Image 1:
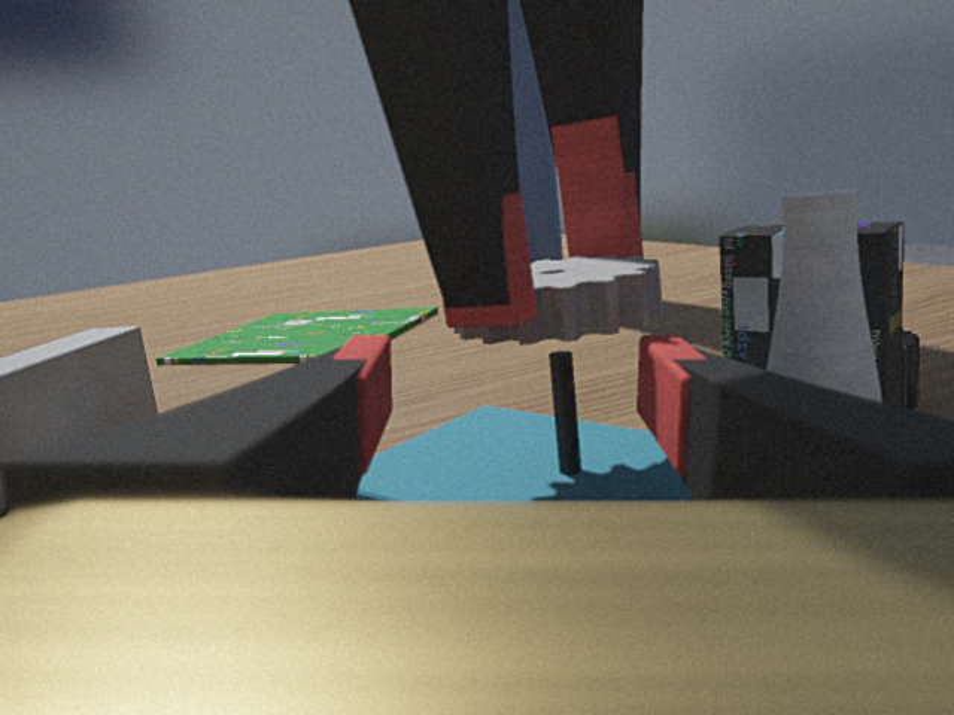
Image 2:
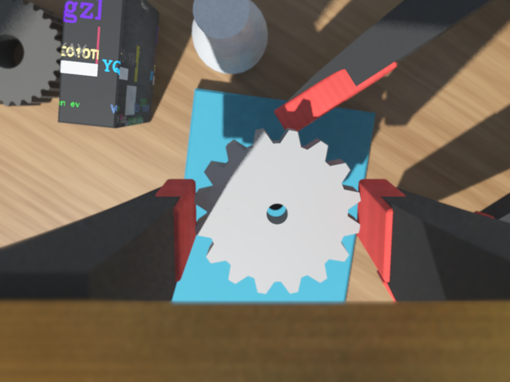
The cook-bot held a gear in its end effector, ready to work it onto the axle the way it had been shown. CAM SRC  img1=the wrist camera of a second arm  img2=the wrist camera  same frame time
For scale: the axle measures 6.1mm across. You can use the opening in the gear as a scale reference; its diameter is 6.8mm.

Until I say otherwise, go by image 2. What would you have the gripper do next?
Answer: It's lined up and straight, so slide it straight on.
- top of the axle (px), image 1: (560, 353)
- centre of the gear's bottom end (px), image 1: (557, 320)
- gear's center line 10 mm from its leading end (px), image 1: (553, 280)
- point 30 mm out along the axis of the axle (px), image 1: (550, 236)
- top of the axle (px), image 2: (275, 201)
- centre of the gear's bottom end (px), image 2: (276, 206)
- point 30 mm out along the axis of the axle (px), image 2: (278, 218)
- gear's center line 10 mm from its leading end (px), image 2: (276, 212)
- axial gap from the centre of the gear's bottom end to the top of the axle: 8.8 mm
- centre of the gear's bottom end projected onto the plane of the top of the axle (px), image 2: (275, 202)
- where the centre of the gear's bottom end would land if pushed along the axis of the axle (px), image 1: (560, 353)
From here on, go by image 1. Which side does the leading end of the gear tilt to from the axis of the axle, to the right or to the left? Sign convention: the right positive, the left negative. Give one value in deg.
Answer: 1
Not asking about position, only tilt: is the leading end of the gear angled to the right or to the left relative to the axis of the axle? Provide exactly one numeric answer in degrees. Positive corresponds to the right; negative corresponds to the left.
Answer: 1
